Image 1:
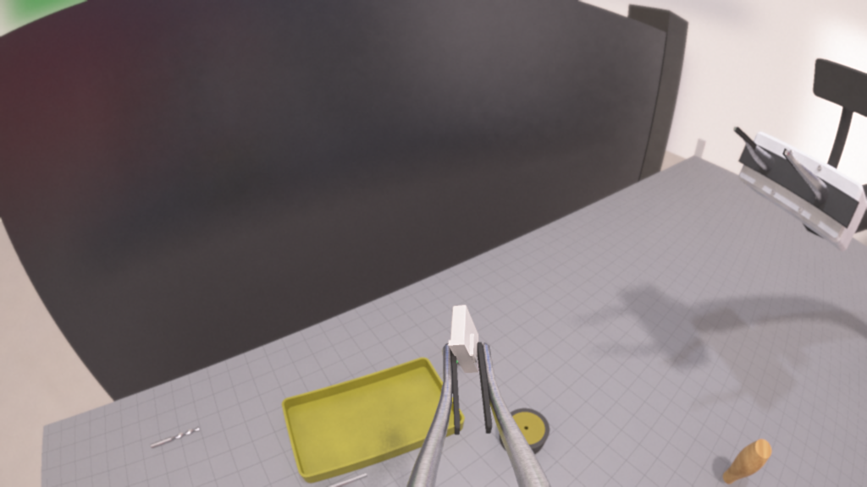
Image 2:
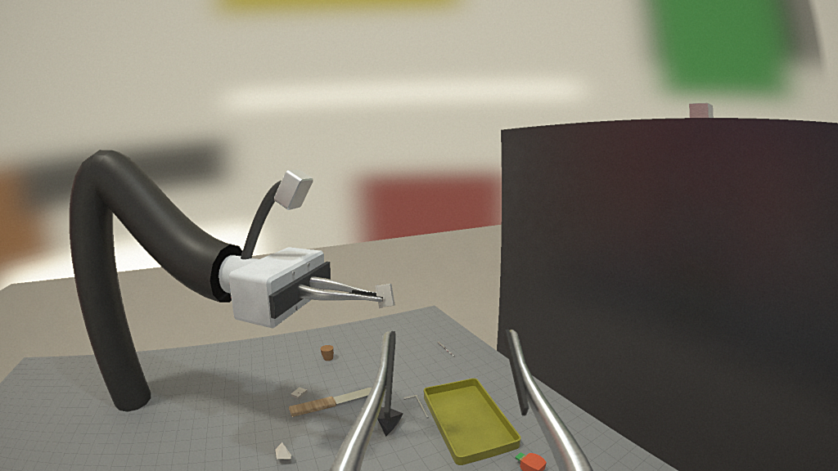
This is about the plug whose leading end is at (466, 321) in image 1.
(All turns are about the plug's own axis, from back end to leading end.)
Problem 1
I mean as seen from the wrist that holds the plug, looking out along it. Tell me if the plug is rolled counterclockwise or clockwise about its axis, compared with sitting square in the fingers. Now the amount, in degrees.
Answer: 17° counterclockwise

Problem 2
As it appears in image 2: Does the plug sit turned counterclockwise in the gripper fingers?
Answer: no

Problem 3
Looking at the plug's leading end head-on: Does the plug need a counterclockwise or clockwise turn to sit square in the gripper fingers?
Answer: counterclockwise
